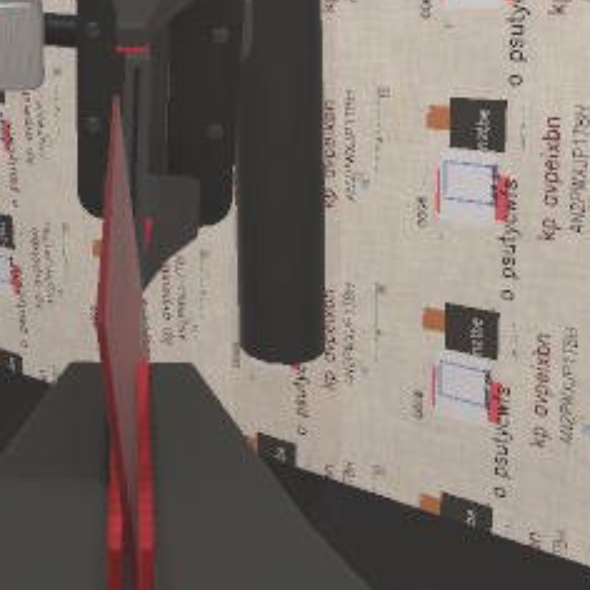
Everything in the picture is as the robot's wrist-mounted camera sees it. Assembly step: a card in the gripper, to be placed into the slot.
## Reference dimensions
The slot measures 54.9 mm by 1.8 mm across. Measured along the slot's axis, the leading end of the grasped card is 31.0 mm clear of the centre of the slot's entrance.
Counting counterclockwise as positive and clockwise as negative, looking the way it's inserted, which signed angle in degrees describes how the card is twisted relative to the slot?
8°
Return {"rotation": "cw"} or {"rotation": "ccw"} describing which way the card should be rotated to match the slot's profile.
{"rotation": "cw"}
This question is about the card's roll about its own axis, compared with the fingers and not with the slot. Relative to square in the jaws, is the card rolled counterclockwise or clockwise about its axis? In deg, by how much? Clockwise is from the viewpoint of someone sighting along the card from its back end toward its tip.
7 degrees counterclockwise
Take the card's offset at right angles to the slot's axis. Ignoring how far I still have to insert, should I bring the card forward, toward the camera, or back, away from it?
I should bring it back.
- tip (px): x=131, y=223
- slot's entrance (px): x=134, y=179
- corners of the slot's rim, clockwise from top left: x=134, y=71, x=141, y=71, x=135, y=281, x=128, y=281
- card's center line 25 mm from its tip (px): x=131, y=280
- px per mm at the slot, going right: 4.1
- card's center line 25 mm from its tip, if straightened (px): x=131, y=280
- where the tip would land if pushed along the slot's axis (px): x=131, y=172
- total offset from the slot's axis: 2 mm
